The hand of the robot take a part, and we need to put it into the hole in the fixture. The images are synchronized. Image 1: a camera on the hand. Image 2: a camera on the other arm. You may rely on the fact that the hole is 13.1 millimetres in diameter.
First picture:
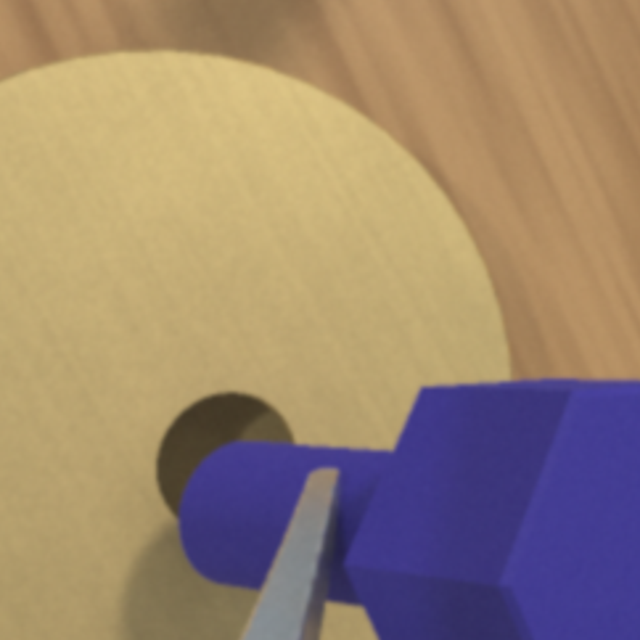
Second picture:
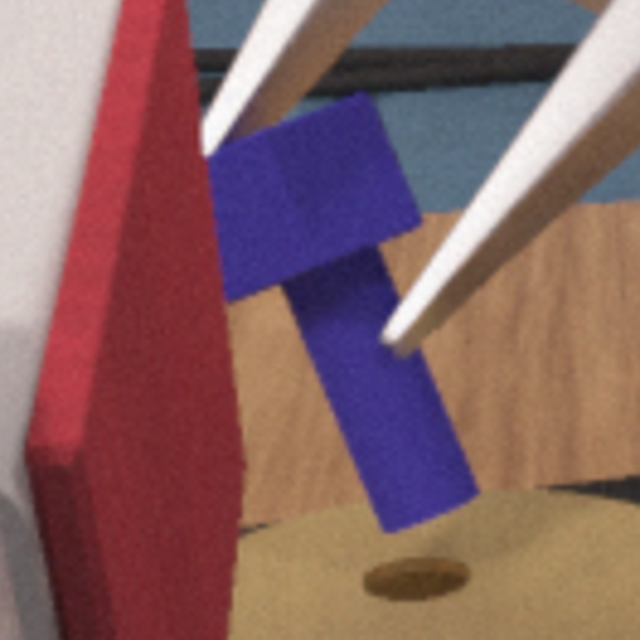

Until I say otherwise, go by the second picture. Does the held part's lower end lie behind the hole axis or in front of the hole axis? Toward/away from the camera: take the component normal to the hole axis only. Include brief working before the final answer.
The second picture: tip at [431, 512], hole at [417, 578]
The first picture: tip at [240, 512], hole at [227, 462]
Let g be the gap along the axis, d the offset away from the second picture's camera, and s the offset to the right in the second picture
s ≈ 2.4 mm
In the second picture it looks 7.5 mm out along the axis: 0.92 g + 0.39 d = 7.5
In the first picture it looks 4.3 mm across the axis (down is positive): 0.8 d + 0.6 s = 4.3
Solving: g = 6.6 mm, d = 3.6 mm
Final answer: Behind
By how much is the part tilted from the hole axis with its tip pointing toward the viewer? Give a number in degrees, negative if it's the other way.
15
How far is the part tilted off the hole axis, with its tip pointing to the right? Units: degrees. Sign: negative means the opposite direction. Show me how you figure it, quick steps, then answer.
Tip at [431, 512]
30 mm back along its center line: [334, 277]
If it were straight, that would be at [411, 269]
The difference has a component of 78.1 px to the left
At about 8.71 px/mm, that's 78.1 / 8.71 = 9.0 mm
Its tail end leans asin(9.0 / 30) = 17° that way, so its tip points to the right
Final answer: 17
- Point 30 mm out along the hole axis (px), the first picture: [311, 466]
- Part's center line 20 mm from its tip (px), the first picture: [385, 528]
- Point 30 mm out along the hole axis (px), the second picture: [395, 335]
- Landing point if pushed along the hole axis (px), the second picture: [436, 564]
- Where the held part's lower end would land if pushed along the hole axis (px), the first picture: [224, 509]
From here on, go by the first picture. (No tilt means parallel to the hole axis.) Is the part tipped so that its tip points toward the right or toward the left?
Its tip points toward the left.
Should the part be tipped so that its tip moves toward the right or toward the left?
Its tip should move toward the right.
